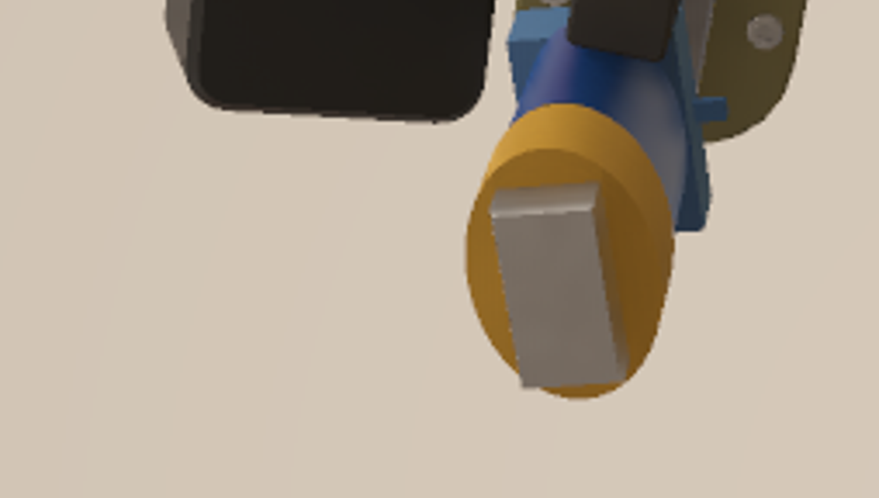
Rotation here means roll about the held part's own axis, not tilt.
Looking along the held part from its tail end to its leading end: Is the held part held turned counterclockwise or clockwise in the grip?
Clockwise
